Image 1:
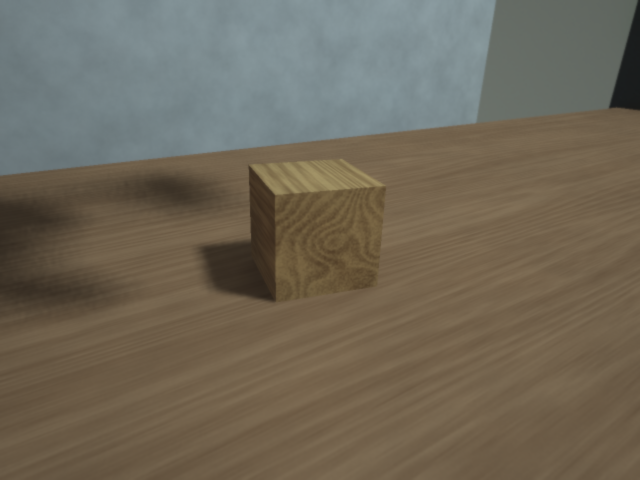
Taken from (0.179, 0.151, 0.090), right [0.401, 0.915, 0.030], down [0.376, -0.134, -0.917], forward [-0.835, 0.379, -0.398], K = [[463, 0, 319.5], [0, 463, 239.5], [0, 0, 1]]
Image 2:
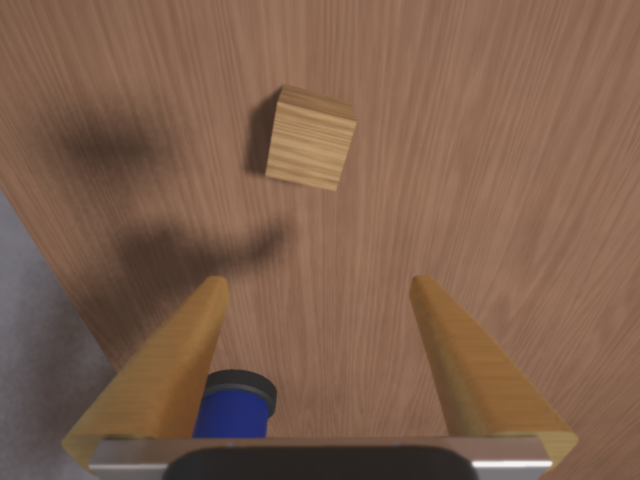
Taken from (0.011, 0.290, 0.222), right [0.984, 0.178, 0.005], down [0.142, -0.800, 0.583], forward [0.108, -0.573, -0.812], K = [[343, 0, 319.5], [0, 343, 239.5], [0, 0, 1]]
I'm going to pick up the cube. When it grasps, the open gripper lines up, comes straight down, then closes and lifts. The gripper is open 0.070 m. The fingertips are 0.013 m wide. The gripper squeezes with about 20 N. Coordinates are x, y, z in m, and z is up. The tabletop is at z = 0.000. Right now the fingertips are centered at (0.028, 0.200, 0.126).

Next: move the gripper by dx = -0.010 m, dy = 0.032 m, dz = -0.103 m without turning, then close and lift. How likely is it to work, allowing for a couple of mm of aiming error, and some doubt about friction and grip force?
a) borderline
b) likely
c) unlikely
b
